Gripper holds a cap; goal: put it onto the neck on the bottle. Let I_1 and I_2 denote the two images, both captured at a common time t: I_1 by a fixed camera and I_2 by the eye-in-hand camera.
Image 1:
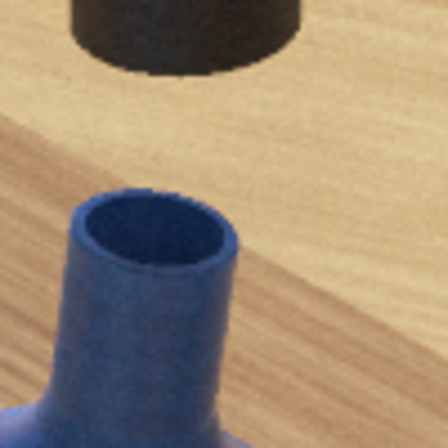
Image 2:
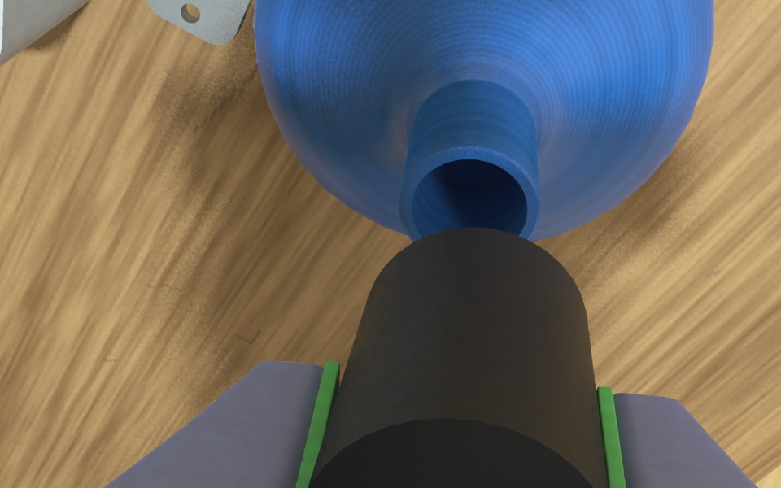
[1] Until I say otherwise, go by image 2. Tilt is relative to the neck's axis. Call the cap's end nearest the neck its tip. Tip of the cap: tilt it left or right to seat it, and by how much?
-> Left by 2°
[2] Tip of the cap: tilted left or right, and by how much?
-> Right by 2°
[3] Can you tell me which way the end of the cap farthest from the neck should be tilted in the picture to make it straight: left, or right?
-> Right
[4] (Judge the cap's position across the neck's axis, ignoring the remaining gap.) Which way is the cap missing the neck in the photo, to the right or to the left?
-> It's missing it to the right.
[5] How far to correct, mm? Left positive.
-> 1 mm
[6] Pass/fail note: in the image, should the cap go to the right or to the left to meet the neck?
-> To the left
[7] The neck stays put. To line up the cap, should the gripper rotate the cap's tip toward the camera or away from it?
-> Rotate the tip 8° toward the camera.
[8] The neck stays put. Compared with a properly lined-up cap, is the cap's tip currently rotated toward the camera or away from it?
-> The tip is rotated 8° away from the camera.
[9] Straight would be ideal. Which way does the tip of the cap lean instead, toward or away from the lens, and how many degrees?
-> Away from the lens, 8°
